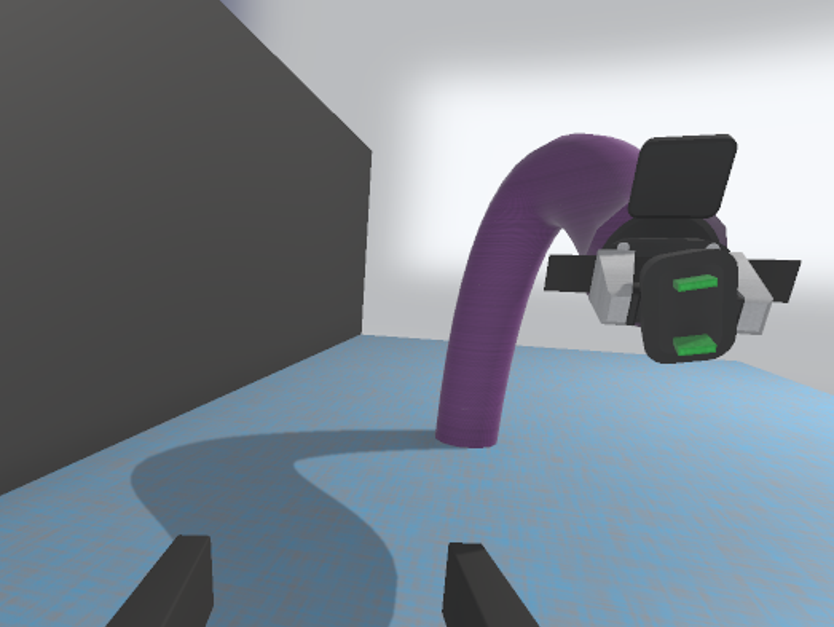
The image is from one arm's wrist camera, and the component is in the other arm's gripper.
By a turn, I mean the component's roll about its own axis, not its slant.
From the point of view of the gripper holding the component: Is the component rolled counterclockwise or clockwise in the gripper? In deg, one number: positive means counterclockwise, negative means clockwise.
-13
